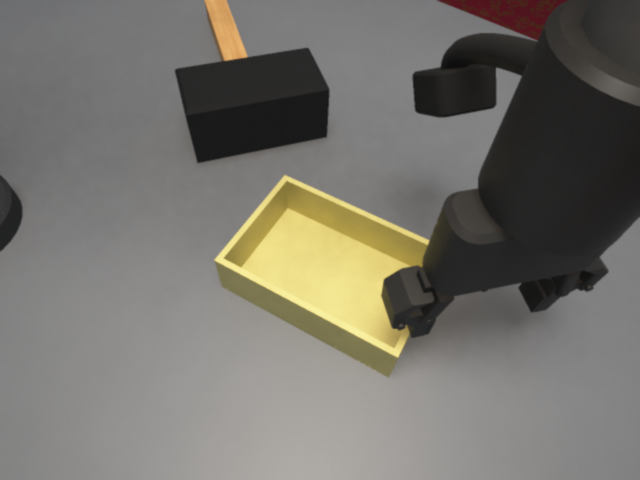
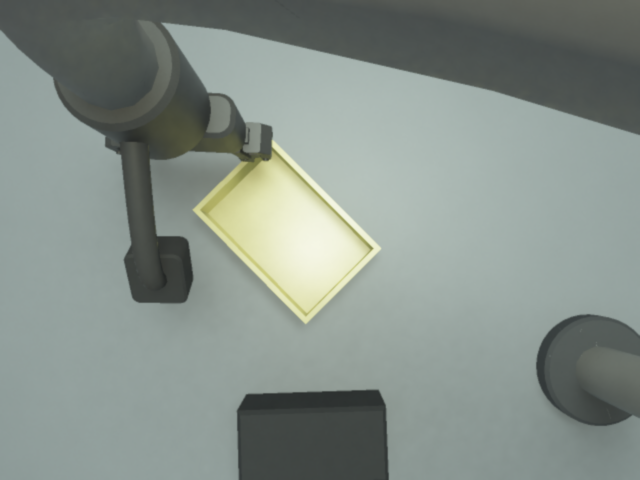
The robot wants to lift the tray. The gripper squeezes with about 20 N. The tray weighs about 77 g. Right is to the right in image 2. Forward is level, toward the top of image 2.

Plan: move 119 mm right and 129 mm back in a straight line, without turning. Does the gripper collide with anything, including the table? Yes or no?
No
